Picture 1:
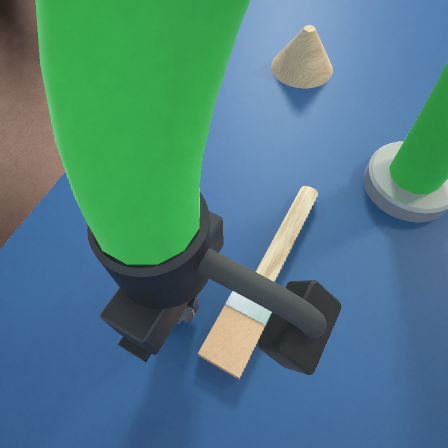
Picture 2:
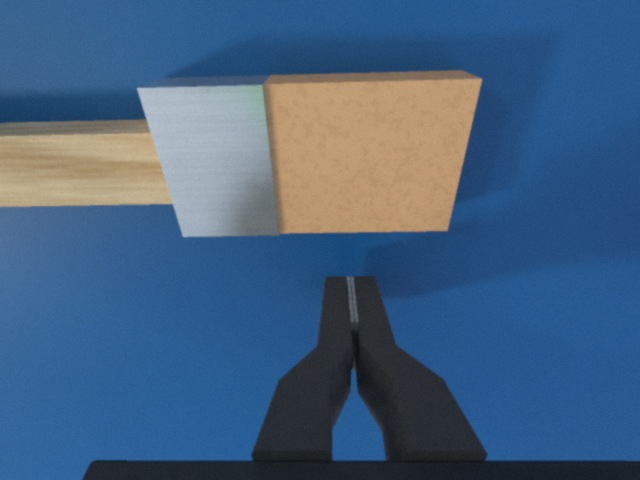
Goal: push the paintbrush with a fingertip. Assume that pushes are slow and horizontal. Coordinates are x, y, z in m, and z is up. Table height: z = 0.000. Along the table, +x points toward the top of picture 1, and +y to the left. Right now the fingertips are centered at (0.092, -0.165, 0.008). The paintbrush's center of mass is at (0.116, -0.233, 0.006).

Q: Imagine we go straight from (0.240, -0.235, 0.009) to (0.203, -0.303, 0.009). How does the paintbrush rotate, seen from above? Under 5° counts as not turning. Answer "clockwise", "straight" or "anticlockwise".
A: clockwise
